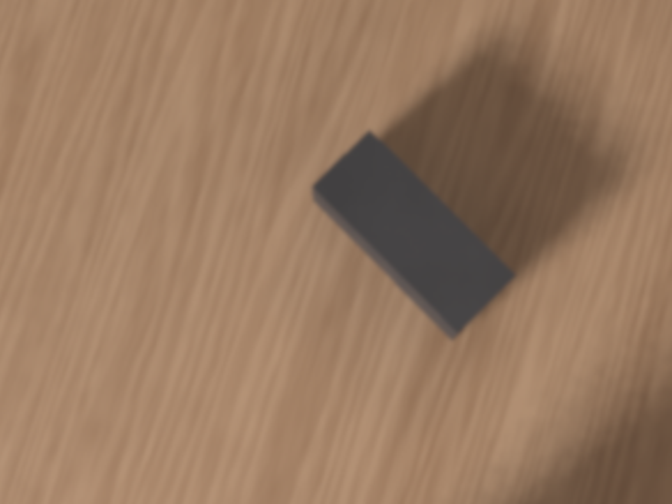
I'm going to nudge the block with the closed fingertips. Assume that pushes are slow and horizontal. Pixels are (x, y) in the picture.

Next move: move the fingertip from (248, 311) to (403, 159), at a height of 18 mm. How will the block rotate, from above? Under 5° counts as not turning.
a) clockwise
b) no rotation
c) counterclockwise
a
